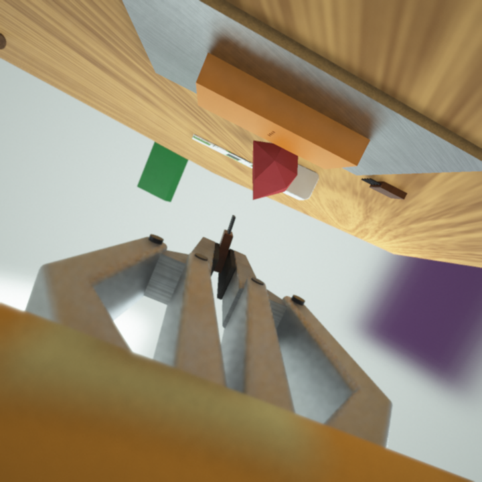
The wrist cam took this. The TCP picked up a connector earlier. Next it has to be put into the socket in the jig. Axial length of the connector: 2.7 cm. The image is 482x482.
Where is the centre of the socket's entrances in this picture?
(271, 133)

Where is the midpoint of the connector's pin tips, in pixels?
(234, 216)

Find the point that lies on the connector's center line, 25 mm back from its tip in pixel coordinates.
(218, 264)

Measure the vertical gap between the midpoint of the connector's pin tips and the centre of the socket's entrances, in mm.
41.9 mm

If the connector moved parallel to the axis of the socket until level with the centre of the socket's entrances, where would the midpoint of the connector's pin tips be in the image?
(271, 133)
